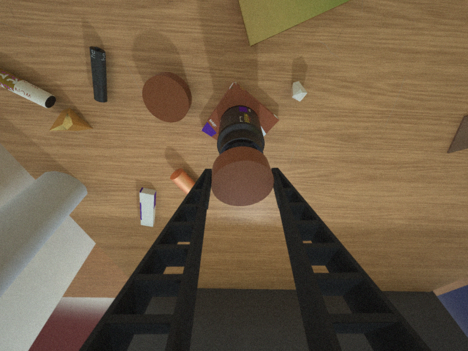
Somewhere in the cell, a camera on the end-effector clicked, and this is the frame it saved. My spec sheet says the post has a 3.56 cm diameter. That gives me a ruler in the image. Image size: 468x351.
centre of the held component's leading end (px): (240,170)
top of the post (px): (241,158)
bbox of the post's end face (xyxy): [220, 139, 262, 174]
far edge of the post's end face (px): (242,174)
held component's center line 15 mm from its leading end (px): (242,185)
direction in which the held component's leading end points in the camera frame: [-0.06, -0.65, 0.75]
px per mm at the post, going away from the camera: 1.0
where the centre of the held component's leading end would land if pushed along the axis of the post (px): (240,157)
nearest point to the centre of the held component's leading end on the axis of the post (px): (242,171)
